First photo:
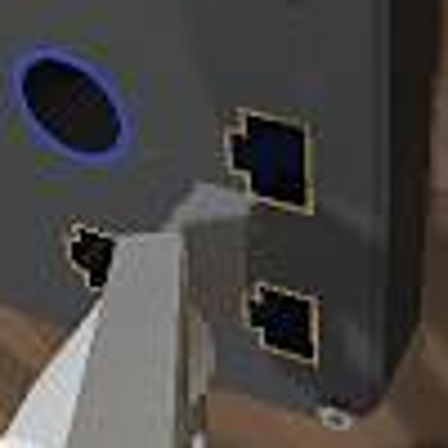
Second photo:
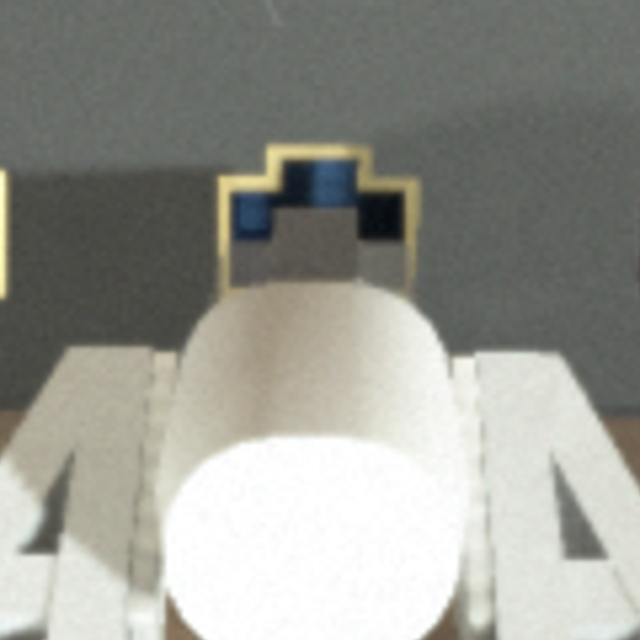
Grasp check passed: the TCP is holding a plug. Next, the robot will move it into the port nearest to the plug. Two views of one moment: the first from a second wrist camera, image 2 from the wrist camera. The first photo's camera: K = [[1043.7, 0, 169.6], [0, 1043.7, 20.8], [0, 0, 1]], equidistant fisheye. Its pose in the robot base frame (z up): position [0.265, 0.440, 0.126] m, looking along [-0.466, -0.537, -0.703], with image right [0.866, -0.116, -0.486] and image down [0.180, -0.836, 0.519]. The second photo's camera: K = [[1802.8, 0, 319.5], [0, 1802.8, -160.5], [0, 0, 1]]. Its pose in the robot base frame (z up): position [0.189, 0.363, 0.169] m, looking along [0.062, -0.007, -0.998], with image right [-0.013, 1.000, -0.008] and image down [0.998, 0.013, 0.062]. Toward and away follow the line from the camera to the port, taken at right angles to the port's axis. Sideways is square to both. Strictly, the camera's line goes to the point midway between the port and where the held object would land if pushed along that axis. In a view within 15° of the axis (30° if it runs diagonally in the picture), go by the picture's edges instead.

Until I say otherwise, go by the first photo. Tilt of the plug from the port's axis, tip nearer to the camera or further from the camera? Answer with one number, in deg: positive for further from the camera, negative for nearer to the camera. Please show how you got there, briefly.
Tip at (233, 228)
10 mm back along its center line: (189, 292)
If it were straight, that would be at (188, 292)
The difference has a component of 0.4 px nearer to the camera
At about 5.54 px/mm, that's 0.4 / 5.54 = 0.1 mm
Its back end leans asin(0.1 / 10) = 1° that way, so its tip points further from the camera
=> 1

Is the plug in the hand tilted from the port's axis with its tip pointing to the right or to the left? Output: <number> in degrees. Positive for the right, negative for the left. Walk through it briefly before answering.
Tip at (233, 228)
10 mm back along its center line: (189, 292)
If it were straight, that would be at (188, 292)
The difference has a component of 0.1 px to the right
At about 10.02 px/mm, that's 0.1 / 10.02 = 0.0 mm
Its back end leans asin(0.0 / 10) = 0° that way
=> 0

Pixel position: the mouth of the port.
(276, 162)

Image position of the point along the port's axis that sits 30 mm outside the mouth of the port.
(143, 353)

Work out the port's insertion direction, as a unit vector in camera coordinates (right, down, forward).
[0.49, -0.52, 0.70]

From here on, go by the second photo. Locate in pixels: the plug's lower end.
(315, 293)

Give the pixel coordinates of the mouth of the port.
(317, 239)

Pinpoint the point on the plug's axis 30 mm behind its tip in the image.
(312, 501)

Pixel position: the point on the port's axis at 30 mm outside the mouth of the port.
(312, 402)

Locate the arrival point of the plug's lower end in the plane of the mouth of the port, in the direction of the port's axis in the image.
(316, 242)

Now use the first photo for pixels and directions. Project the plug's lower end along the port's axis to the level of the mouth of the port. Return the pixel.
(278, 163)

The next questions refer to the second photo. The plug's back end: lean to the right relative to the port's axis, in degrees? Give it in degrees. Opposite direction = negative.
0
